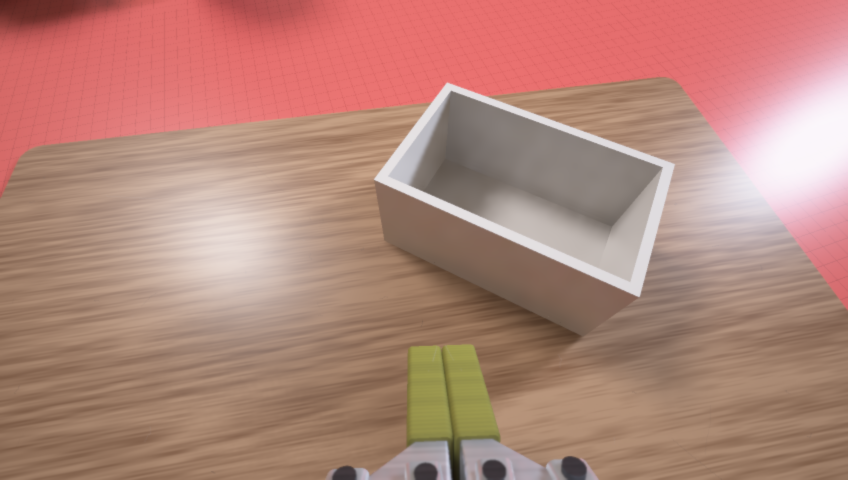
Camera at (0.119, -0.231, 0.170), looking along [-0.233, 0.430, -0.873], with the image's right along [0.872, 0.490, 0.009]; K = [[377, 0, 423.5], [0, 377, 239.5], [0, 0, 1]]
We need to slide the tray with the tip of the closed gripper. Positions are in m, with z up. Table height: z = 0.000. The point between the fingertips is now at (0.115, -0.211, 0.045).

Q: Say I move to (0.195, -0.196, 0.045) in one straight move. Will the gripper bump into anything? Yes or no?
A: No

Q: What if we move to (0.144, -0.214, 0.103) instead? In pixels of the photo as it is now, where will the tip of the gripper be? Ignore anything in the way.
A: (610, 434)

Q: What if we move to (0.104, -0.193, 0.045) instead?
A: (437, 315)
